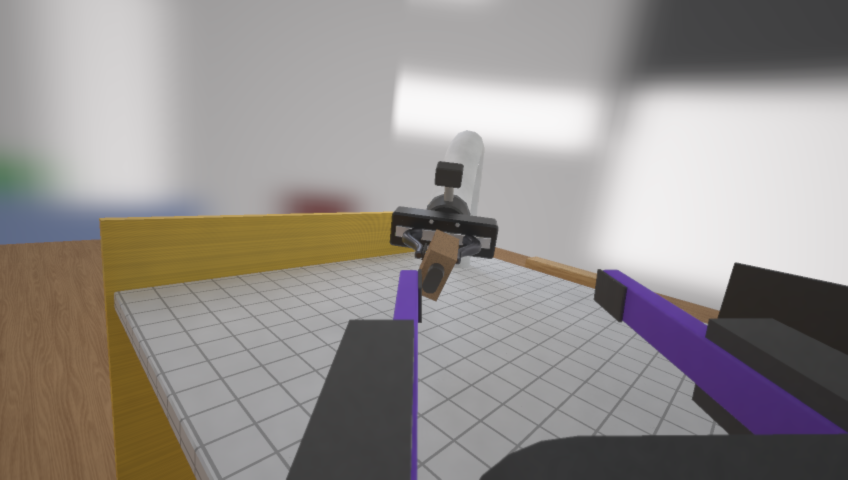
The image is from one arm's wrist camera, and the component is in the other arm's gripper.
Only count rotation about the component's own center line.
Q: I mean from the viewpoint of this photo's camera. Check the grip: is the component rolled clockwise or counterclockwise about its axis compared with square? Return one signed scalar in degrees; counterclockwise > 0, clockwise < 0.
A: -17
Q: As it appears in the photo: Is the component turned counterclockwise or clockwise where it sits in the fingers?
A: Clockwise
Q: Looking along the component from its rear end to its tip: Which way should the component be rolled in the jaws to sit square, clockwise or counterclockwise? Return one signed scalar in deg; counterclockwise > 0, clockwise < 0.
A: -17
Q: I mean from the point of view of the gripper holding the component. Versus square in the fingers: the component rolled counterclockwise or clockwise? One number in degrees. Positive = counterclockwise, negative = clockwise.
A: 17
